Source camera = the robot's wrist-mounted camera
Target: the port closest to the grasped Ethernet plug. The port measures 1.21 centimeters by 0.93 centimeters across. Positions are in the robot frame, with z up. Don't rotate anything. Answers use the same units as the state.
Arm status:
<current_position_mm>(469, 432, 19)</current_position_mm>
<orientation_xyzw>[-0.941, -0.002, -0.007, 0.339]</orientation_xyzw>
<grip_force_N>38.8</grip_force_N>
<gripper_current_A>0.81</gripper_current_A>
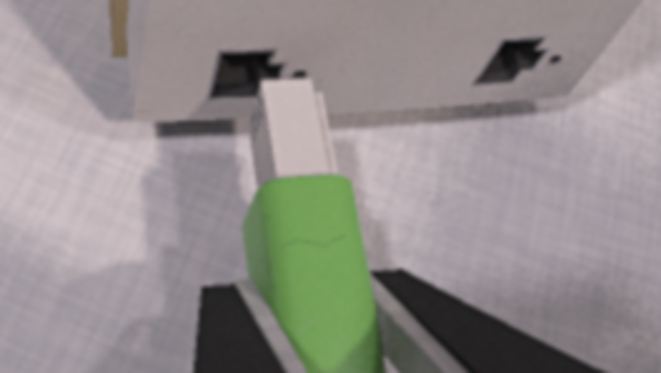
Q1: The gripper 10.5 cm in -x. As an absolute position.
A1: (364, 432, 19)
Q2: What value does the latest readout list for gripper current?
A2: 0.81 A
